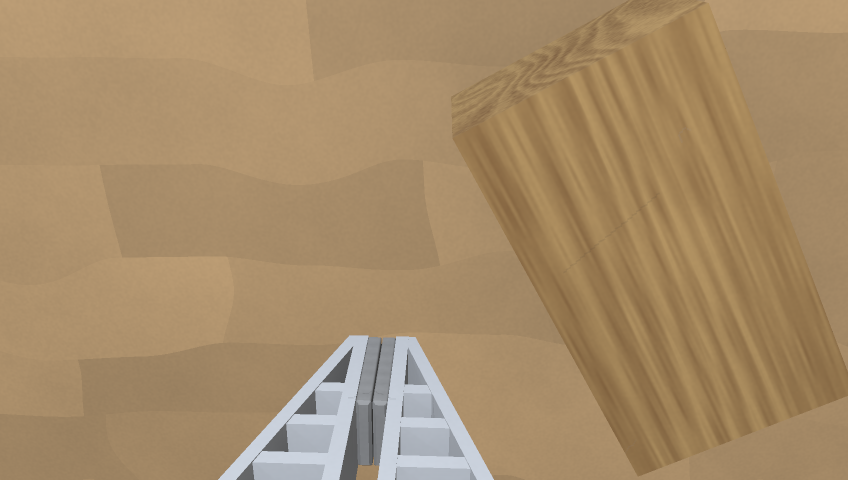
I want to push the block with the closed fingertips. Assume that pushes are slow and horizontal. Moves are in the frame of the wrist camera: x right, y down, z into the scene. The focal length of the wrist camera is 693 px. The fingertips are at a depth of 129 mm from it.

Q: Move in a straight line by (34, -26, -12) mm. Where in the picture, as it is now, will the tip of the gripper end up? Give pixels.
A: (578, 221)

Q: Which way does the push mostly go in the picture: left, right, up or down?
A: right

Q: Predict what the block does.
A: It slides, and turns clockwise by about 25° (seen from above).

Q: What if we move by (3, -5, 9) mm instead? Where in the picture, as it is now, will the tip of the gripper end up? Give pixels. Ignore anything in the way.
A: (401, 330)
